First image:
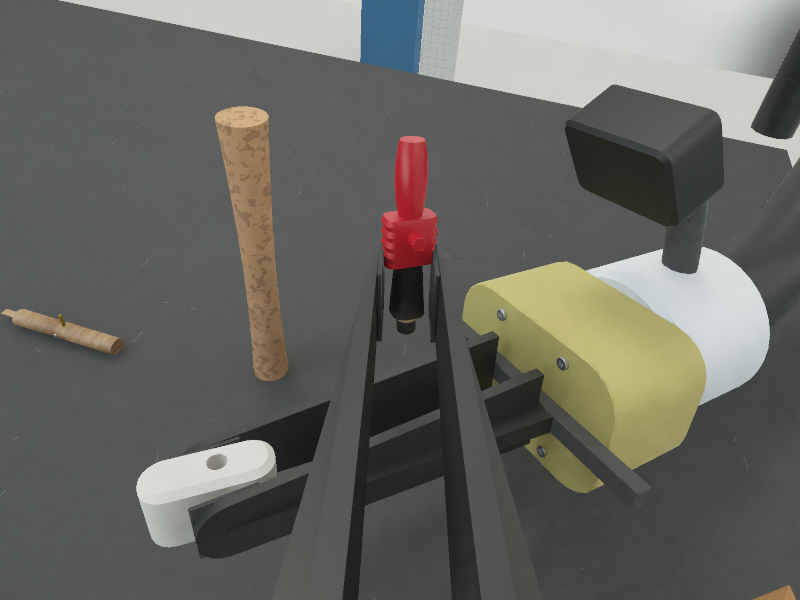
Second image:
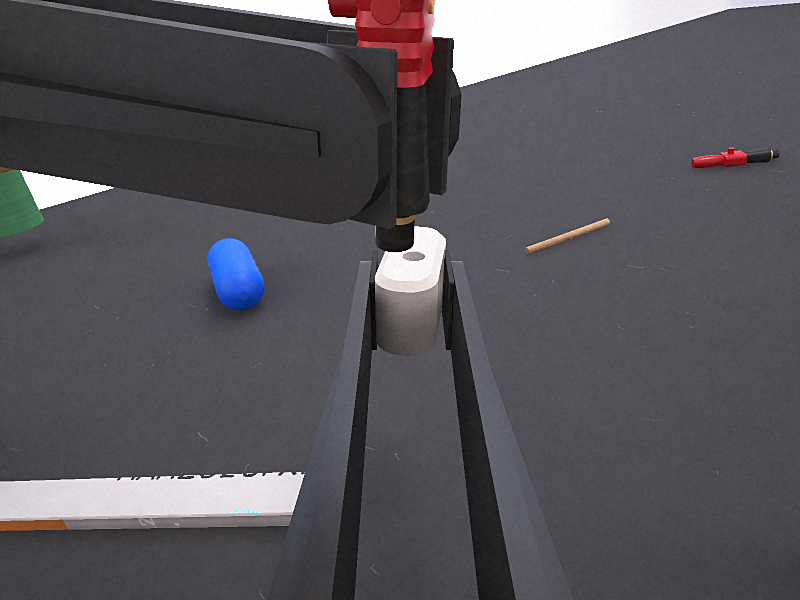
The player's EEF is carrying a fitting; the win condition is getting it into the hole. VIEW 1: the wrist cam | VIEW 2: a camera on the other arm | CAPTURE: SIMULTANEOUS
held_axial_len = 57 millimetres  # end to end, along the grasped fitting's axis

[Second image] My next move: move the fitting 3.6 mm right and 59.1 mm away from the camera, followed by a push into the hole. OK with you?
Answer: Yes. It's already straight, so go ahead.
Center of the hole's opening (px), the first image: (216, 461)
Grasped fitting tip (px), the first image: (405, 329)
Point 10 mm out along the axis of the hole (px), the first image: (211, 436)
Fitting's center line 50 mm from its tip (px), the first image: (411, 165)
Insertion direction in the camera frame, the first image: [-0.03, 0.85, 0.53]
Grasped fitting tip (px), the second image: (394, 244)
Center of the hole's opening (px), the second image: (413, 255)
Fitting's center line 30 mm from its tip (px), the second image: (397, 13)
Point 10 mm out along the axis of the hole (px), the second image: (414, 220)
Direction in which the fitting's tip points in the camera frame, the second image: [-0.02, 0.86, 0.50]
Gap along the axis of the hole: 30.0 mm
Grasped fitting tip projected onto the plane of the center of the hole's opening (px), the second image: (395, 404)
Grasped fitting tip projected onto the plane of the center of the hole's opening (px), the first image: (403, 404)
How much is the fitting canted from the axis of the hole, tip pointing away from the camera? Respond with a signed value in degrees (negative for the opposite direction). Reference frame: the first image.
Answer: -1.0
